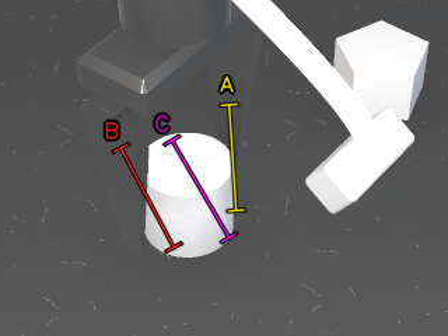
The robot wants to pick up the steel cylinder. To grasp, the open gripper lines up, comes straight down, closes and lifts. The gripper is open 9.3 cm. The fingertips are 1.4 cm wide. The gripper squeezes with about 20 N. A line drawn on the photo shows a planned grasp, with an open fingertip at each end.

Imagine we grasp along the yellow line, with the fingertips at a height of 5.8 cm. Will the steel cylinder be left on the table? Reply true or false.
true
